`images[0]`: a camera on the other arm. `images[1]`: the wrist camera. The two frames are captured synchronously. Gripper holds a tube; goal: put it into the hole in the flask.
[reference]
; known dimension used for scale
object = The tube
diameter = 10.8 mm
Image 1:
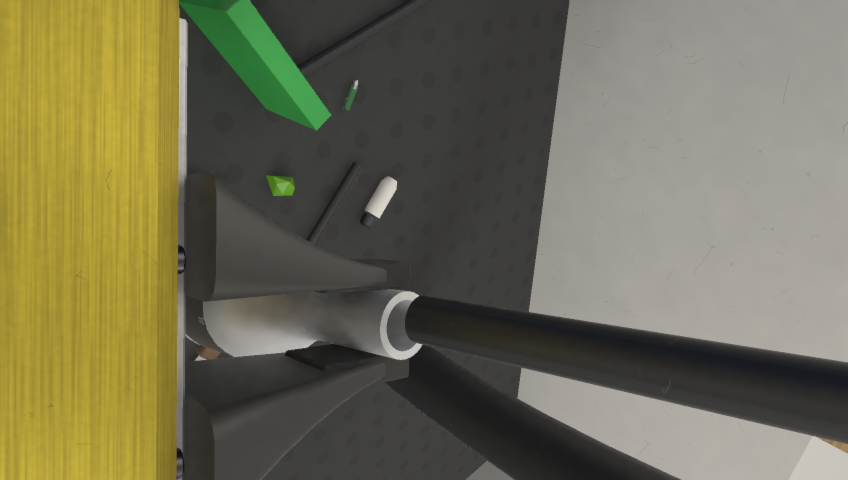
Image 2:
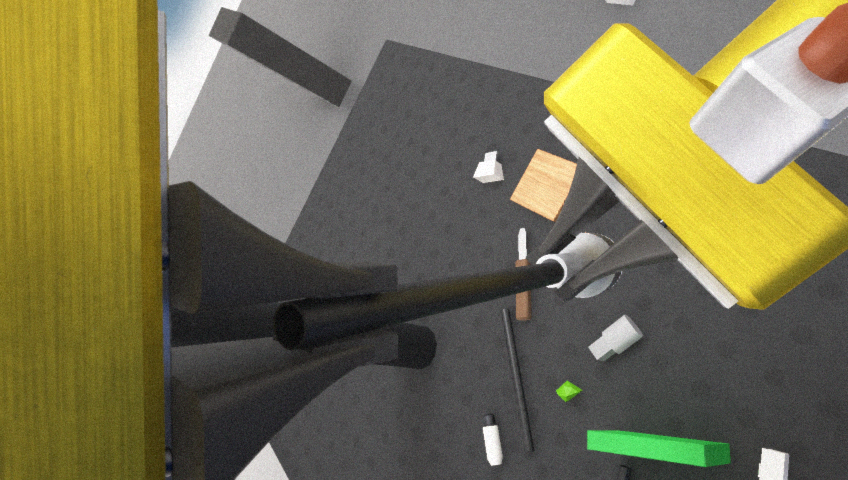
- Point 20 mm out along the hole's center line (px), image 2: (538, 273)
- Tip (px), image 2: (553, 272)
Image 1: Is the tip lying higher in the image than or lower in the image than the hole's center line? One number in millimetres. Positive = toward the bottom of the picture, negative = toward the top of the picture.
-2.0
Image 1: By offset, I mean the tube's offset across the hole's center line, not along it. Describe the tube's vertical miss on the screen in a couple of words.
Too far up
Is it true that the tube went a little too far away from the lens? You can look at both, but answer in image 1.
No
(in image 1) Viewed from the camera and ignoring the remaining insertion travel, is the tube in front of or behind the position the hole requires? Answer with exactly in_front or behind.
in_front
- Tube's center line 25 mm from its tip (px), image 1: (518, 338)
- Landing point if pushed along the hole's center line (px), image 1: (398, 315)
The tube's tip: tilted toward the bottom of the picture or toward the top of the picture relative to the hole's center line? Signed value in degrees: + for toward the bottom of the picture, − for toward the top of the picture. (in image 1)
-1.4
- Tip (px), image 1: (420, 319)
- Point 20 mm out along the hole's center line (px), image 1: (471, 337)
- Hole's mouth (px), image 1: (405, 325)
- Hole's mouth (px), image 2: (550, 271)
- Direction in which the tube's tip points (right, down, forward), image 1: [-0.78, -0.06, 0.62]
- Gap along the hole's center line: 7.2 mm
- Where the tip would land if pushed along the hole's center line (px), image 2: (557, 271)
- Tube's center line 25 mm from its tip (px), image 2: (532, 276)
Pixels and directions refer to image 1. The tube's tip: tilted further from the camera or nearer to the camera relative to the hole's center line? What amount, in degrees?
Nearer, 4.6°
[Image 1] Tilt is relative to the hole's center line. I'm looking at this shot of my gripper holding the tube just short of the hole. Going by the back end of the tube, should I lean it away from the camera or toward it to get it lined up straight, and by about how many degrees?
Toward the camera, 4.6°
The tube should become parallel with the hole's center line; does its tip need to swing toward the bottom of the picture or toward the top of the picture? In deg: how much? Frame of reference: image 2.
0.0°
